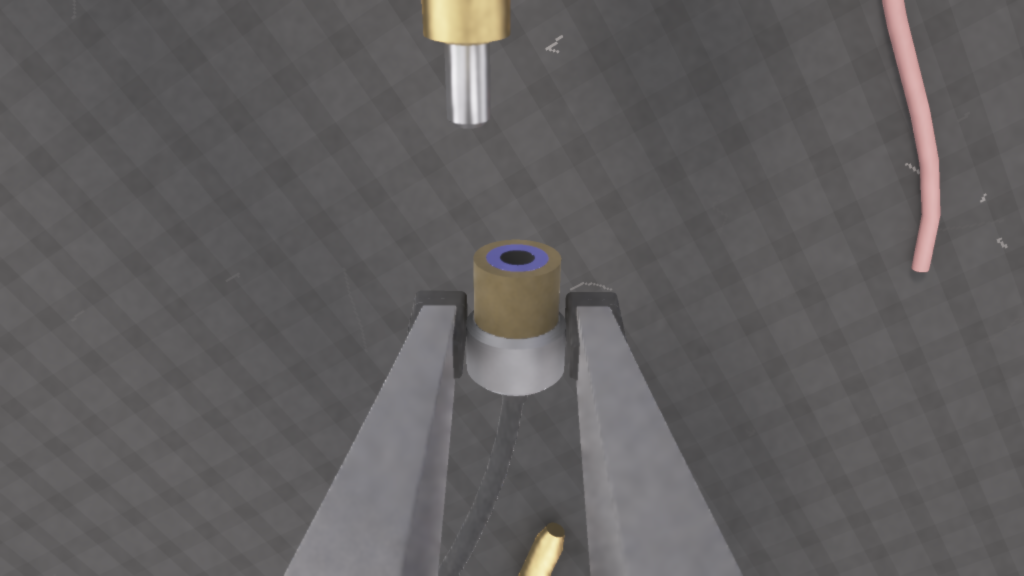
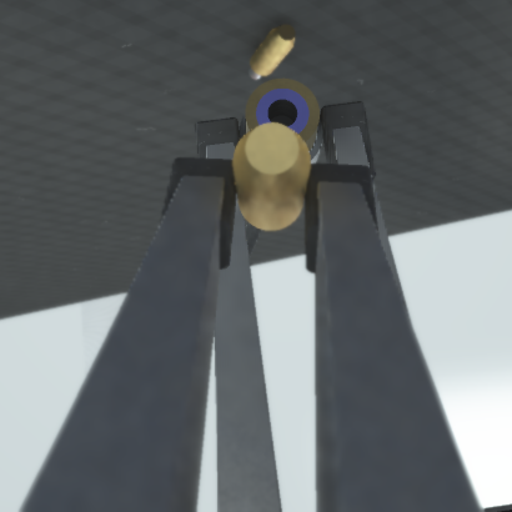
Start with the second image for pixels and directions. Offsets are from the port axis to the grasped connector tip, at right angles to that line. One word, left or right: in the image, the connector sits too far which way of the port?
left

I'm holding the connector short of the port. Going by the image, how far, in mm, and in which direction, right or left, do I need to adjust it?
3 mm, right

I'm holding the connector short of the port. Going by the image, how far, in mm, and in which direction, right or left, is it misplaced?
3 mm, left

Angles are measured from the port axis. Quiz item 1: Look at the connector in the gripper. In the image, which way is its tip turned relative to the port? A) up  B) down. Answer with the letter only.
A

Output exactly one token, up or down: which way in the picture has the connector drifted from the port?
down

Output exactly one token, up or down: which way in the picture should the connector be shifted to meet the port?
up
